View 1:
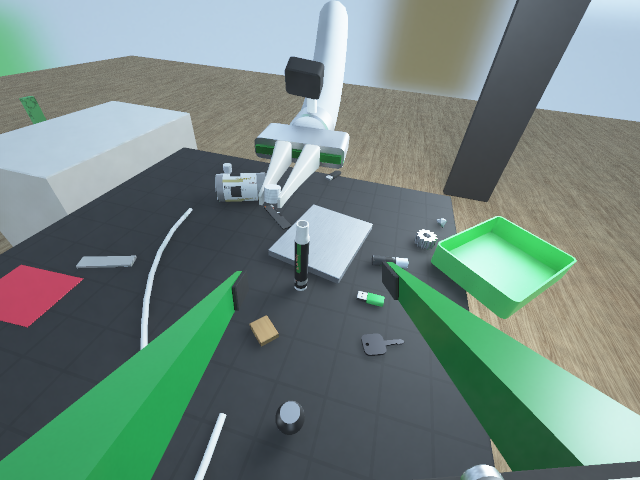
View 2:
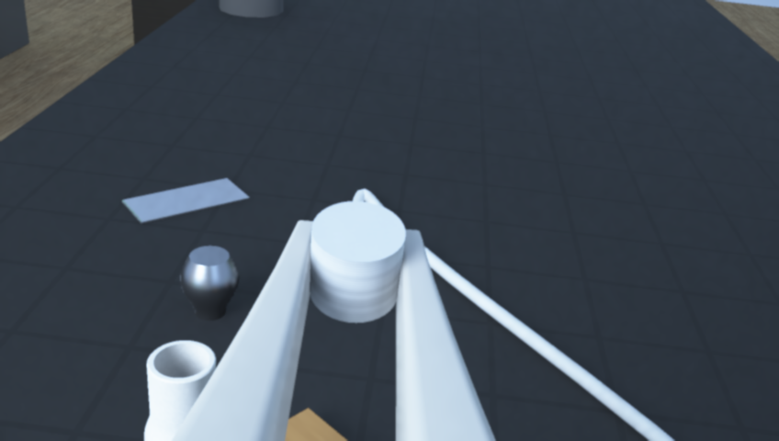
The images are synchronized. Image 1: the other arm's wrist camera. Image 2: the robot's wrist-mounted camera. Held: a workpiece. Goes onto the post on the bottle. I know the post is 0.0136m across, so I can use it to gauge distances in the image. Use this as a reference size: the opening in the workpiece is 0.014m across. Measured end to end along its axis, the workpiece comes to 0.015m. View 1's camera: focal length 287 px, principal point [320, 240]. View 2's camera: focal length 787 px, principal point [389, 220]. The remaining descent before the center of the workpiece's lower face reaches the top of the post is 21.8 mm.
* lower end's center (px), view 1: [272, 200]
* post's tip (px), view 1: [302, 223]
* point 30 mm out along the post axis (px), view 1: [303, 200]
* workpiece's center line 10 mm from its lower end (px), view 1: [272, 191]
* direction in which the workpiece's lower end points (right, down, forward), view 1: [-0.10, 0.87, 0.49]
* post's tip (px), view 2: [181, 360]
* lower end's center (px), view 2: [353, 291]
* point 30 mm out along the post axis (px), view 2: [176, 233]
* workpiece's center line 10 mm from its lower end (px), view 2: [357, 252]
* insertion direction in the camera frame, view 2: [-0.09, 0.88, 0.47]
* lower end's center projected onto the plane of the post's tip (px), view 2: [346, 380]
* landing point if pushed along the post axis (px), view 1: [273, 217]
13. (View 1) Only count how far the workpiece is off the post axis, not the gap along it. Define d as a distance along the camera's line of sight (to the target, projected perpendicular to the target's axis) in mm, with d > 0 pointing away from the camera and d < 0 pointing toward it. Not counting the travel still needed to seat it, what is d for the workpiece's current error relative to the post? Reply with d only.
11.4
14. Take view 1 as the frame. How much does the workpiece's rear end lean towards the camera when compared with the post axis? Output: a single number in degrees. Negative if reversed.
-10
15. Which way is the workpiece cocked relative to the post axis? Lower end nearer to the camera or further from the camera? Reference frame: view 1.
nearer
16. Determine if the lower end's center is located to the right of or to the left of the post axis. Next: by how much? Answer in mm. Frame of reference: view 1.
32.0 mm left
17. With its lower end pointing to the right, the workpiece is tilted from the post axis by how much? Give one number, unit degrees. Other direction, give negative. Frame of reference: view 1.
-3
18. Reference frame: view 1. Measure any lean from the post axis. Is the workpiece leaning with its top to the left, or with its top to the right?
Top to the right
